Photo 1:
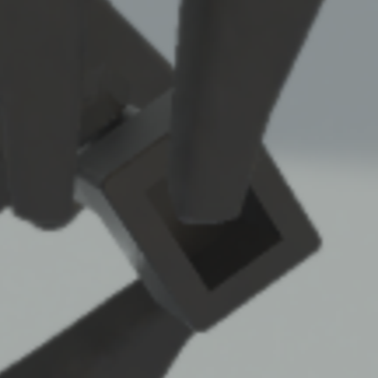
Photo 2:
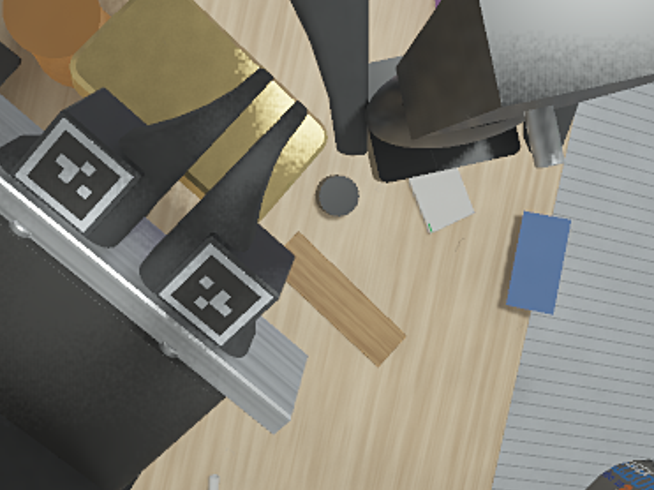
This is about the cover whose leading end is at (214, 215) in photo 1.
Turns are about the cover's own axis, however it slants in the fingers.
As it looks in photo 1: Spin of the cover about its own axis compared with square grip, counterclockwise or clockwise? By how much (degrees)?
12.2 degrees clockwise

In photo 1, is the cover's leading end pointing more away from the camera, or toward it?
toward

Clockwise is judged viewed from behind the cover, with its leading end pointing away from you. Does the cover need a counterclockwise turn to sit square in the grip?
no

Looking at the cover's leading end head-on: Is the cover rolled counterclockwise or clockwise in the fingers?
clockwise
